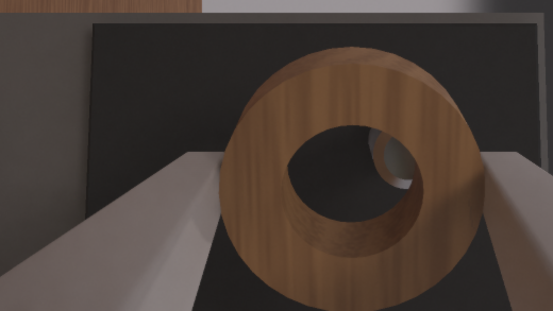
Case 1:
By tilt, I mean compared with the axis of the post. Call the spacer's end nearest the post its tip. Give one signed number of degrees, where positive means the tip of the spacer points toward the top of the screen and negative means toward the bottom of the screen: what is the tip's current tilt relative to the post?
17
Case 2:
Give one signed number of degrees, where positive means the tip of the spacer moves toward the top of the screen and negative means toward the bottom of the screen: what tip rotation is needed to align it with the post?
-17
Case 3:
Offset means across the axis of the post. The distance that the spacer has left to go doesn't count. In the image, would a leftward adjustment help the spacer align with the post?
No
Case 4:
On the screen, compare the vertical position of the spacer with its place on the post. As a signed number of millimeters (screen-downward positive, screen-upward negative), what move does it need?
-1 mm
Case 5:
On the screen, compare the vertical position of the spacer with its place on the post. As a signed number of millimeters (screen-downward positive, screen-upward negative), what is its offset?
+1 mm
